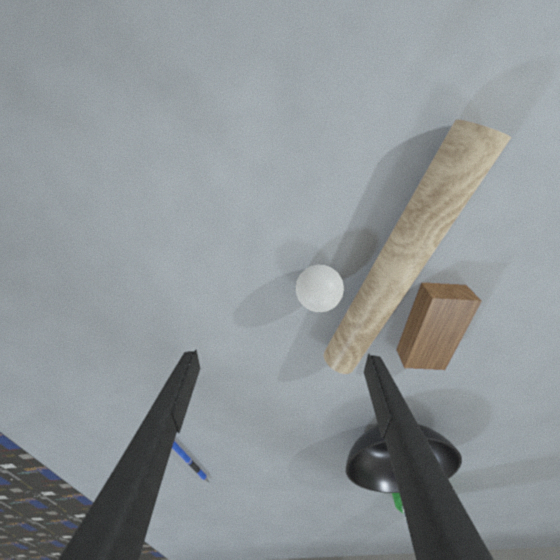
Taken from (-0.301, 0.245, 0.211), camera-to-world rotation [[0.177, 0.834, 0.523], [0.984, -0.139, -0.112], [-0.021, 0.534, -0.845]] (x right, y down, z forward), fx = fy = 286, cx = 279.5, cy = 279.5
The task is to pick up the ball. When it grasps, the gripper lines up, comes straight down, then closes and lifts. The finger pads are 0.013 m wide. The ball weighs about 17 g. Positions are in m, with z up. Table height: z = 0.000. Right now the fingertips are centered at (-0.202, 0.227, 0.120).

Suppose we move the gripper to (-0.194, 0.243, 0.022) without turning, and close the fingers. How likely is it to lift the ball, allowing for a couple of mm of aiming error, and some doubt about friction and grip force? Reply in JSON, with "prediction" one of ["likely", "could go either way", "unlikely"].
{"prediction": "unlikely"}
